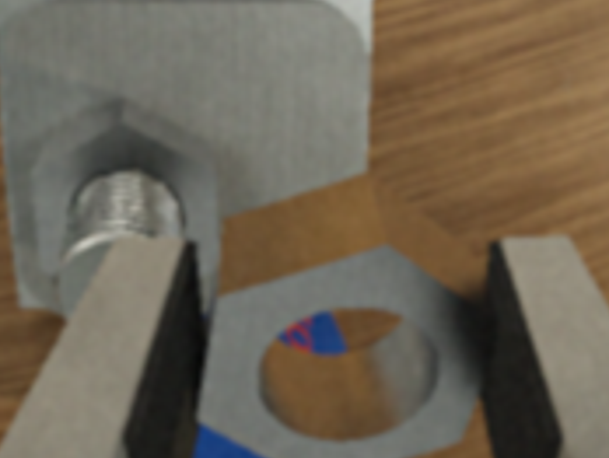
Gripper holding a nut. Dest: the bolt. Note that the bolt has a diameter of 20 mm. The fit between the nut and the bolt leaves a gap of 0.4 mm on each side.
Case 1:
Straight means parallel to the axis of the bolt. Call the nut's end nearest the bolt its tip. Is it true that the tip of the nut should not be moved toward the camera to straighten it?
Yes
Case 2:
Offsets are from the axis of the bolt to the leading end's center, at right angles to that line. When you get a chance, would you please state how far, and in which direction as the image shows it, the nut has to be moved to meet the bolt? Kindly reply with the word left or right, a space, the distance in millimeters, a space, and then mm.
left 29 mm
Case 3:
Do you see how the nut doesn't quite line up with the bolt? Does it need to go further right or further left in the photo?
It needs to go further left.
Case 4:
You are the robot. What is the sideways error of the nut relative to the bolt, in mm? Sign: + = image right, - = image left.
+29 mm
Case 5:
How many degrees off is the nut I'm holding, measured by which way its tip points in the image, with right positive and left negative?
7°
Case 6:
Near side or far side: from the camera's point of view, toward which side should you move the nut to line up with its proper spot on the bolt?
Far side
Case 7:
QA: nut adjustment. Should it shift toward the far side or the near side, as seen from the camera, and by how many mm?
Far side, 3 mm
